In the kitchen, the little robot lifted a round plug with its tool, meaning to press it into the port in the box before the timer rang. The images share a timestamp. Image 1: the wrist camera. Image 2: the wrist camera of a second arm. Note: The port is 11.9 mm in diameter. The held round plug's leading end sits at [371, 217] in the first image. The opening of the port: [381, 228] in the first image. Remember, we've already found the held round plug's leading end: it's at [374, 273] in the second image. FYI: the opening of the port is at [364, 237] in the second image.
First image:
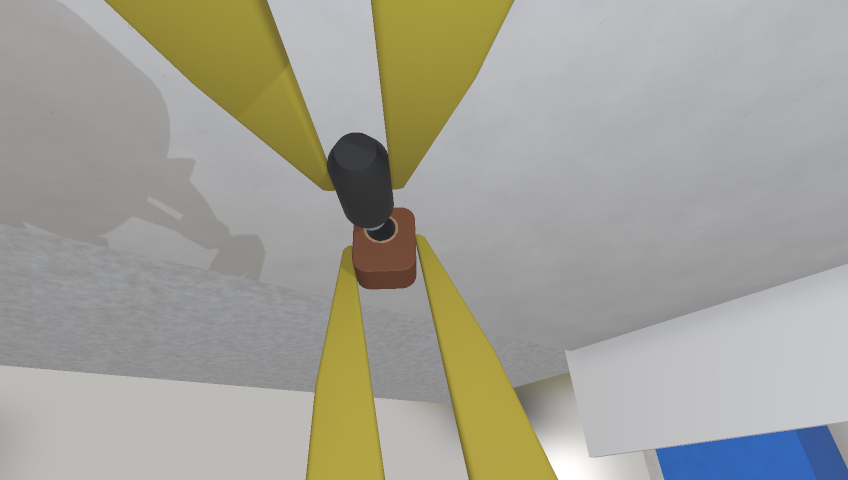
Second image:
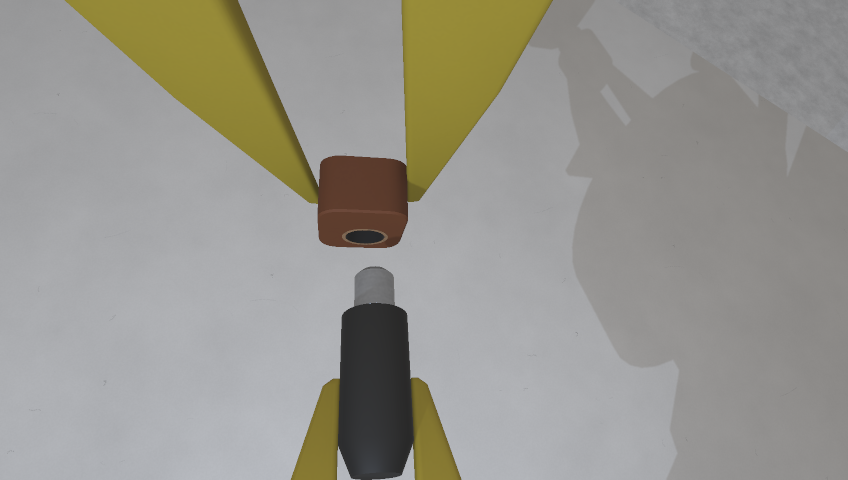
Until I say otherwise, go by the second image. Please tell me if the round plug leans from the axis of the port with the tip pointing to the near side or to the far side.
far side
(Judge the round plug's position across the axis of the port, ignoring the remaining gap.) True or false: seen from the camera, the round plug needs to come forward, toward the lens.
False
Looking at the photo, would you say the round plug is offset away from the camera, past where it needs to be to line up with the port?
No
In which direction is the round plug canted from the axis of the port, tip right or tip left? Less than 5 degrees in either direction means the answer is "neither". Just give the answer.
neither
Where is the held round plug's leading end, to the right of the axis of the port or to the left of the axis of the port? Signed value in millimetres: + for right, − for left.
2.9
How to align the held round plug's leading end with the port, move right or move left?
left
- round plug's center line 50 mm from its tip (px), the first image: [356, 156]
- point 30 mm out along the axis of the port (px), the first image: [375, 183]
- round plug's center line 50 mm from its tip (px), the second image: [376, 459]
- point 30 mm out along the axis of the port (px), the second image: [363, 336]
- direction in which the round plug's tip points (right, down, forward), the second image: [-0.06, -0.83, 0.55]
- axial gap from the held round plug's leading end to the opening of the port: 12.2 mm
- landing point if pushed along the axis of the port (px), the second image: [374, 234]
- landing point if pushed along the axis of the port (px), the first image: [374, 234]
